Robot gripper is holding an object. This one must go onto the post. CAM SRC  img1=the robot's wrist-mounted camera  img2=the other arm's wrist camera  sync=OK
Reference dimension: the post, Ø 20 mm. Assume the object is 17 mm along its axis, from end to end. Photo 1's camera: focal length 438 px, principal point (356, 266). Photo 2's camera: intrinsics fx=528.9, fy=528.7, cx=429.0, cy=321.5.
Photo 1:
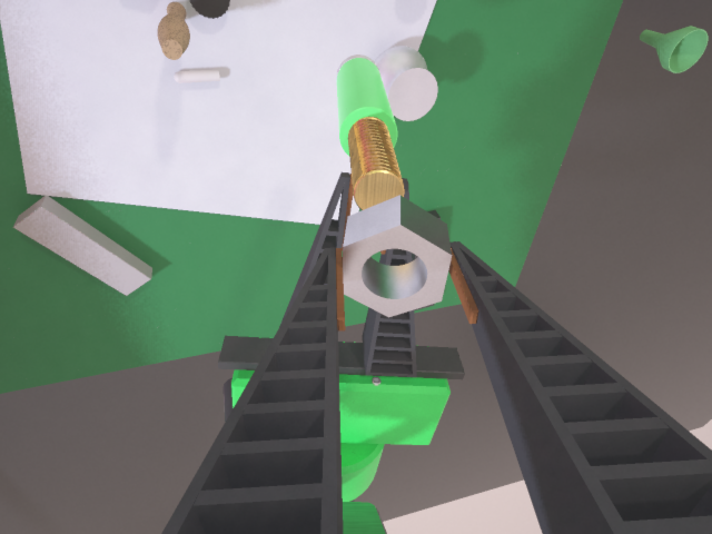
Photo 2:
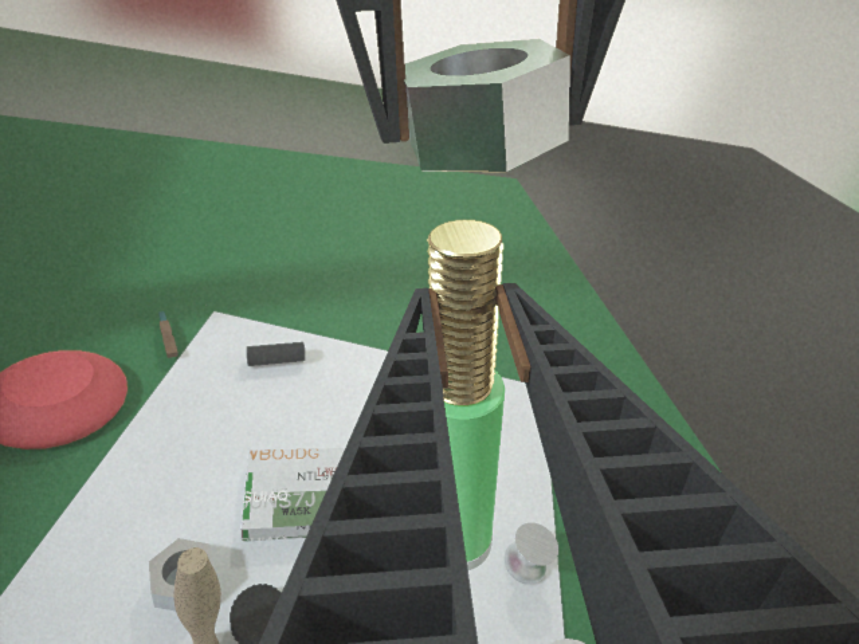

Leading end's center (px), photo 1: (394, 242)
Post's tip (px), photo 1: (379, 194)
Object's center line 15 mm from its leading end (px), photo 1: (394, 271)
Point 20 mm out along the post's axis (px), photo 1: (384, 223)
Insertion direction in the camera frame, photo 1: [-0.05, -0.63, 0.77]
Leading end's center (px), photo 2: (484, 142)
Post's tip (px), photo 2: (465, 236)
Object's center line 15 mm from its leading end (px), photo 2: (479, 71)
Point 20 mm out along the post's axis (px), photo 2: (466, 160)
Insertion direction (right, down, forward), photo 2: [0.02, 0.79, 0.61]
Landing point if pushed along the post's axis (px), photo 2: (480, 242)
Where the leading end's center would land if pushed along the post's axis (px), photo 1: (386, 203)
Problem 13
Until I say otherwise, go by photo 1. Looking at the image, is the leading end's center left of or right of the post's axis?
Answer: Right
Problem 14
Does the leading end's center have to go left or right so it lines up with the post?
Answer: Left
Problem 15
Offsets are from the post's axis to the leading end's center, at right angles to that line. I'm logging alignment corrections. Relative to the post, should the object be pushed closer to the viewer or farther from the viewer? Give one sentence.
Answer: It should be pushed closer to the viewer.
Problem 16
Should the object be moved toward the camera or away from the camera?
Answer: toward the camera
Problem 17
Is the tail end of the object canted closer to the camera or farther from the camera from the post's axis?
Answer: Closer
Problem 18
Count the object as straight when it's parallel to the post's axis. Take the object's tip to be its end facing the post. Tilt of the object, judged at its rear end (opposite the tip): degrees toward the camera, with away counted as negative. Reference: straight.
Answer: 2°
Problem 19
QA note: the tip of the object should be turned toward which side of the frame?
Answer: Left
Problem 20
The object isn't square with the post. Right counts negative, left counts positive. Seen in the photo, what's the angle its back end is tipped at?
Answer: 7°
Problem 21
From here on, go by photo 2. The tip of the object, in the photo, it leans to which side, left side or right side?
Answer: right
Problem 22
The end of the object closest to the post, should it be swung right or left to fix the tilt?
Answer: It should be swung left.
